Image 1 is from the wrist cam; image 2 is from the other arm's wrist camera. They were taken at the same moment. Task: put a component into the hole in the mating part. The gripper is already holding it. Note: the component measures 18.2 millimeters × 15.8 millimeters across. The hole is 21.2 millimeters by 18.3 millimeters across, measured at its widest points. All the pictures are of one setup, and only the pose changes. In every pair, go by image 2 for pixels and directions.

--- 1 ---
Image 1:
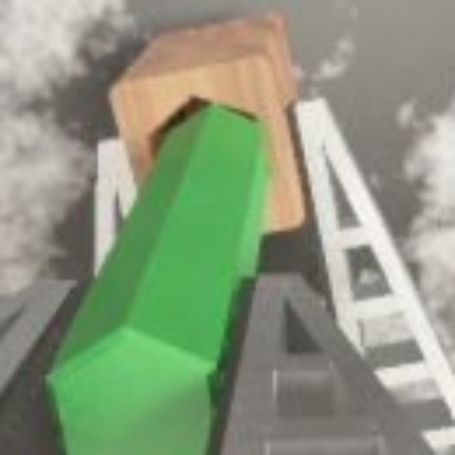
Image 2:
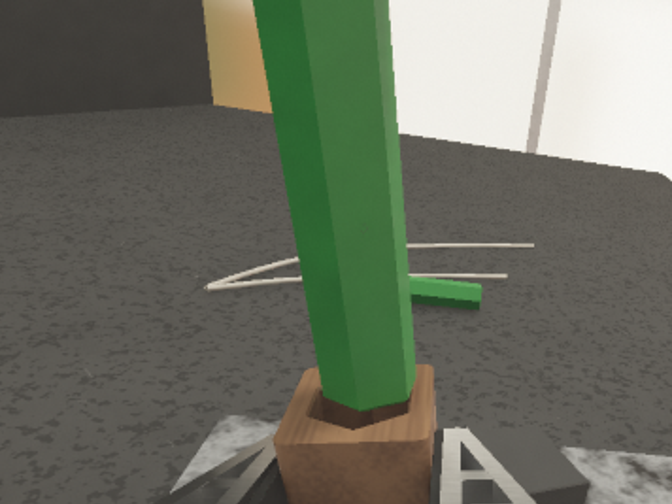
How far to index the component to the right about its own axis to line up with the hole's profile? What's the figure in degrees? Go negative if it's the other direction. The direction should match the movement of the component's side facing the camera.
7.3

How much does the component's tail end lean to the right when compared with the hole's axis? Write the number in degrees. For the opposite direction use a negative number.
0.2

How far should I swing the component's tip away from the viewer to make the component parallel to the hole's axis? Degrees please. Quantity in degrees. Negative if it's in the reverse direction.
-0.5

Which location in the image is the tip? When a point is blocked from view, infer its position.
(371, 390)

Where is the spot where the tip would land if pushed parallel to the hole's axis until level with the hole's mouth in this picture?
(372, 398)

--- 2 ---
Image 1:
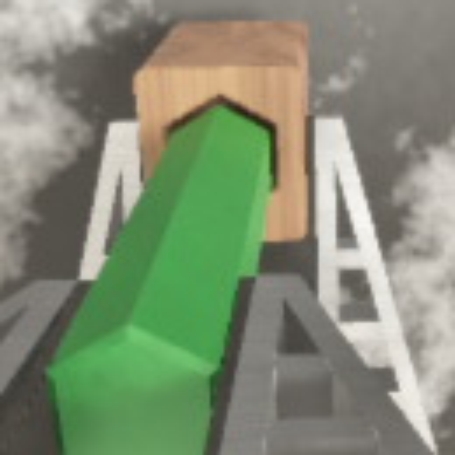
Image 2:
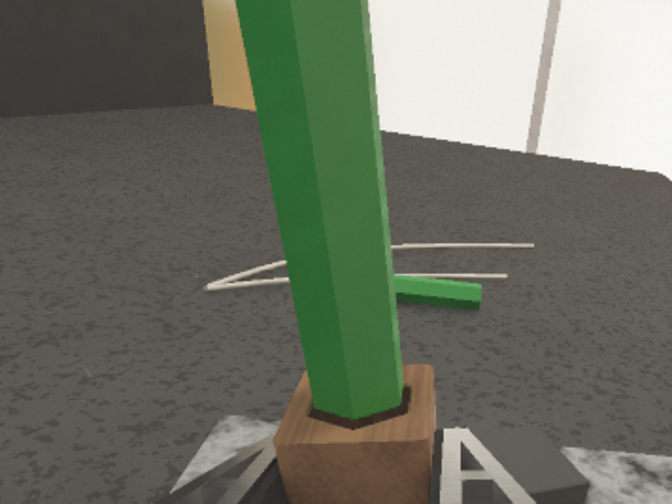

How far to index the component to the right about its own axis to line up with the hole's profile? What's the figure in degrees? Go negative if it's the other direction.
0.0

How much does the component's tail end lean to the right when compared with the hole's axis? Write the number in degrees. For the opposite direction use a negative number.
0.0

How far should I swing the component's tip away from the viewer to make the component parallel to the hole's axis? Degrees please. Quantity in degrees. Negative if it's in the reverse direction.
0.0

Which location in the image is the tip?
(361, 399)

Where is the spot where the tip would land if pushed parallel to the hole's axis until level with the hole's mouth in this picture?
(361, 399)

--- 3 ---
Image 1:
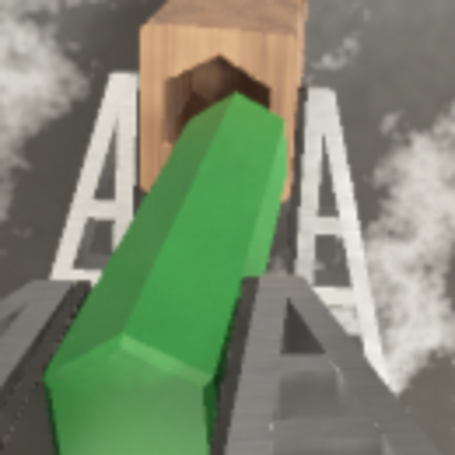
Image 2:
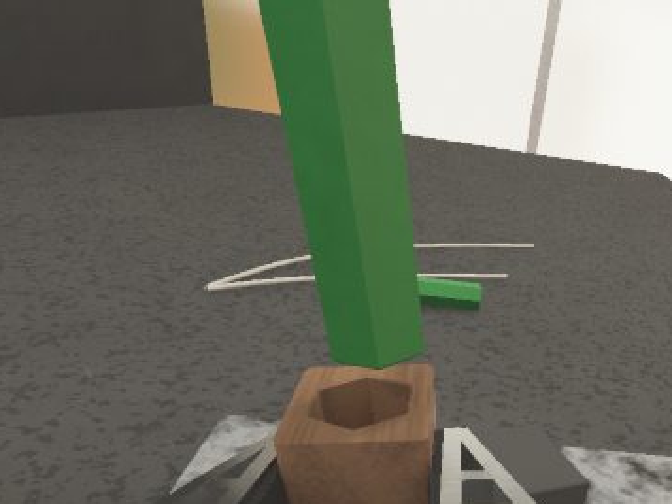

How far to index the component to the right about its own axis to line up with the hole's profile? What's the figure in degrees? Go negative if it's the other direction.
-5.5

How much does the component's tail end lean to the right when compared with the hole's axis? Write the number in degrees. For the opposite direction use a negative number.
-2.0

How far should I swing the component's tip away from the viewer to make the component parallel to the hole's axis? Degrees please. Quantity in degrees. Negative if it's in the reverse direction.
-1.4

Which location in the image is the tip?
(379, 349)

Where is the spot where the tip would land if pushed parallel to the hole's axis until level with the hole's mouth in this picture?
(385, 403)

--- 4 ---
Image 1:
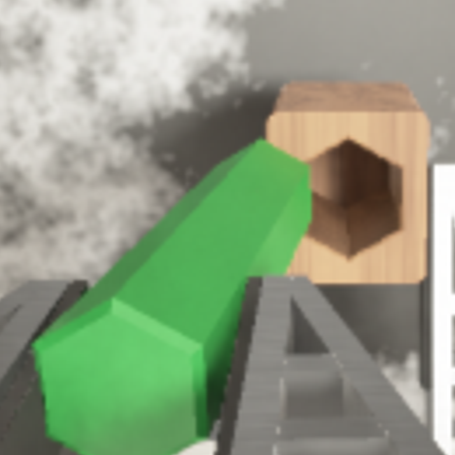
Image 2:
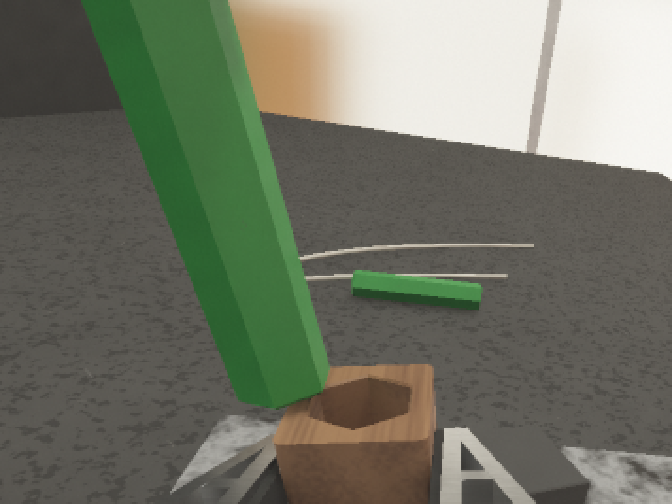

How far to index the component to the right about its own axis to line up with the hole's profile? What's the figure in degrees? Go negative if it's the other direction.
-0.9

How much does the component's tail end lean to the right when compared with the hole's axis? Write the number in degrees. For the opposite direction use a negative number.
-5.3

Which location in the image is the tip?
(287, 388)

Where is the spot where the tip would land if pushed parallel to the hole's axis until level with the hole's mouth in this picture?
(289, 397)

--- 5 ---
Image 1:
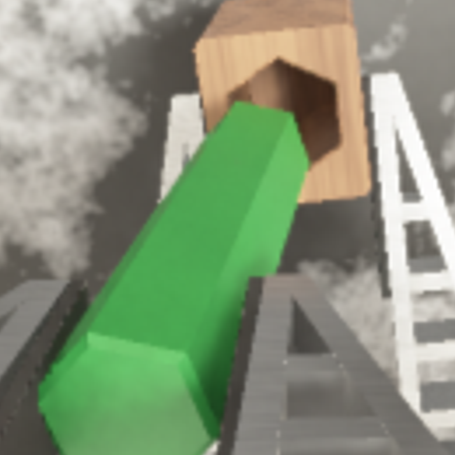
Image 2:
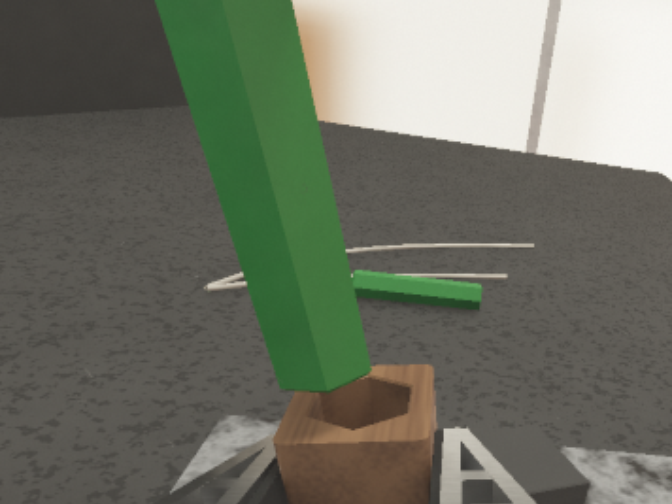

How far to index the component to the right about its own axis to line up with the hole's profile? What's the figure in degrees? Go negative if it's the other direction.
-12.3

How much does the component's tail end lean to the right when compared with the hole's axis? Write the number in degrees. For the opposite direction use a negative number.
-4.6

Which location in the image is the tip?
(326, 373)

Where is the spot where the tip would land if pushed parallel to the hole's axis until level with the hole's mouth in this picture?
(332, 408)
